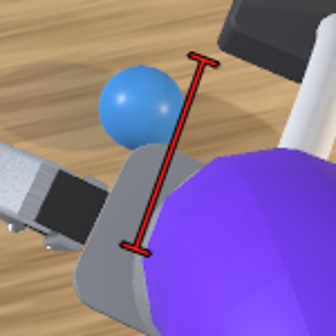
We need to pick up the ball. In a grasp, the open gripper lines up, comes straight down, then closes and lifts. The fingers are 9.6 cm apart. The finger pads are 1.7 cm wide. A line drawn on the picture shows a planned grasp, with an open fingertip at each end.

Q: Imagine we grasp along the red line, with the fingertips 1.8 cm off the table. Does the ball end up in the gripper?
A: No.
